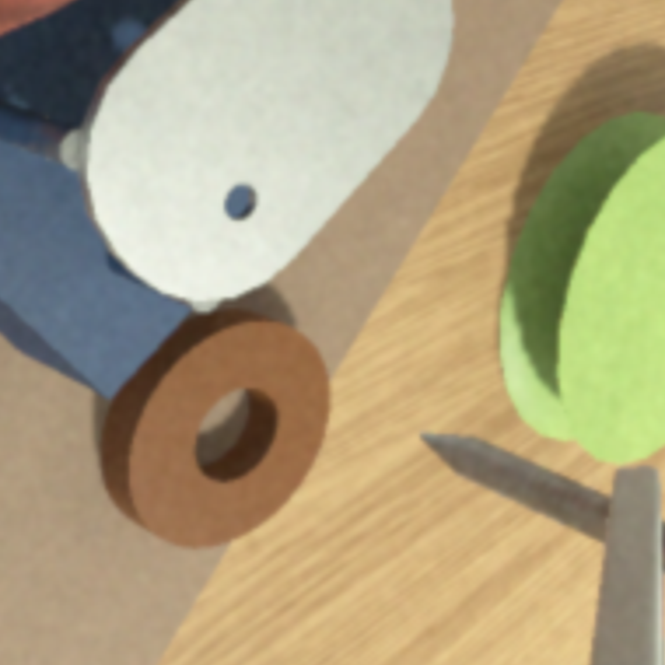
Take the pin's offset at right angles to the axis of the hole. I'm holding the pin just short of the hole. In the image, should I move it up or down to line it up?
up
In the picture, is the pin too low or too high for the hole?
It's too low in the picture.
